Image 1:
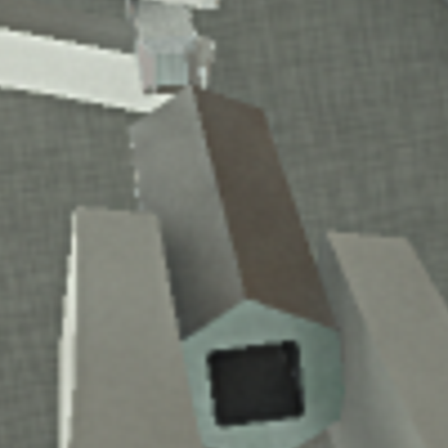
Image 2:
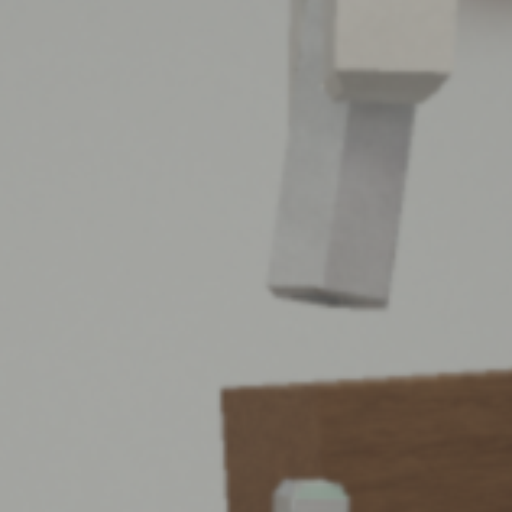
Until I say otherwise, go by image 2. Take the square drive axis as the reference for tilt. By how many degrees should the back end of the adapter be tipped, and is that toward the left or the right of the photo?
6°, toward the left.
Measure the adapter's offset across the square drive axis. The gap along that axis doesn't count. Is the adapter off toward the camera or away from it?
away
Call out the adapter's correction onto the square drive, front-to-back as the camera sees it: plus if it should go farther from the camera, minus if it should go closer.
-1.5 mm
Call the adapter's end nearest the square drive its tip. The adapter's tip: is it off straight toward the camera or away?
Toward, by 3°.
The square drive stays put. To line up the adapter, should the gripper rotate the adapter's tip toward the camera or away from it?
Rotate the tip 3° away from the camera.
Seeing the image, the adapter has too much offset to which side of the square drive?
The right
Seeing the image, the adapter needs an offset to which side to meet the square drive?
The left
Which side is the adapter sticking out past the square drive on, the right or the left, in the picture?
right
